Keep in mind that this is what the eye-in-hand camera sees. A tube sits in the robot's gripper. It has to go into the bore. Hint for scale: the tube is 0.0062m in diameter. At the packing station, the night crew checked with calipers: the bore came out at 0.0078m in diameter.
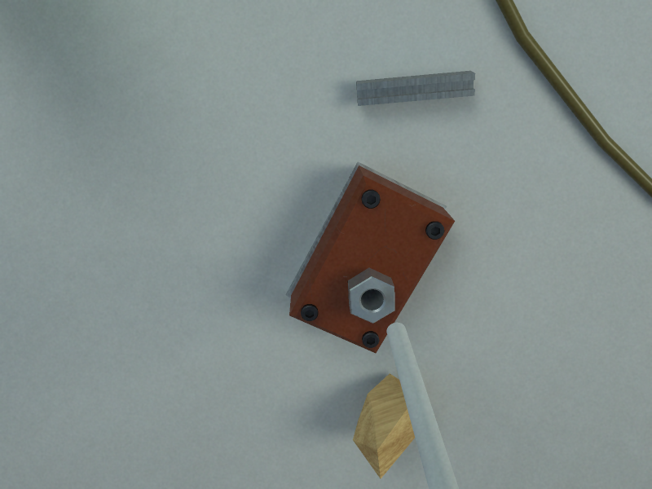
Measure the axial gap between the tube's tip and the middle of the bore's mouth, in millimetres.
12 mm
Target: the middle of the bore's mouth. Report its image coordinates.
(372,300)
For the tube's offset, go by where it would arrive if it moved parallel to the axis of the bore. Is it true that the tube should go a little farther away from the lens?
No
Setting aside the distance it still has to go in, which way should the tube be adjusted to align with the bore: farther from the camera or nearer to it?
Nearer
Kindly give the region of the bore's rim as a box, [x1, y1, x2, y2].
[361, 290, 383, 311]
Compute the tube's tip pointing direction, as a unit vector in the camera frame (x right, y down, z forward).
[-0.04, -0.40, 0.92]
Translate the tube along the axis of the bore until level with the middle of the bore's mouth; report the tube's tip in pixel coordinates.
(391,314)
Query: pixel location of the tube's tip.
(396,330)
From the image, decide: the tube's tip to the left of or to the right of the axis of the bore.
right
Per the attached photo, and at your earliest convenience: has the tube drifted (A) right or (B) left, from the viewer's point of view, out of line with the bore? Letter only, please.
A
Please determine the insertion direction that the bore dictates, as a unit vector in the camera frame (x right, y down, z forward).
[-0.02, -0.32, 0.95]
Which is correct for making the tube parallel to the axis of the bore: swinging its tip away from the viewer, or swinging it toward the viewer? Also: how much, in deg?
away, 4.5 degrees
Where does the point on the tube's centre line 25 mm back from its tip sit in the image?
(410,379)
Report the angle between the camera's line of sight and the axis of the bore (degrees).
25.7 degrees
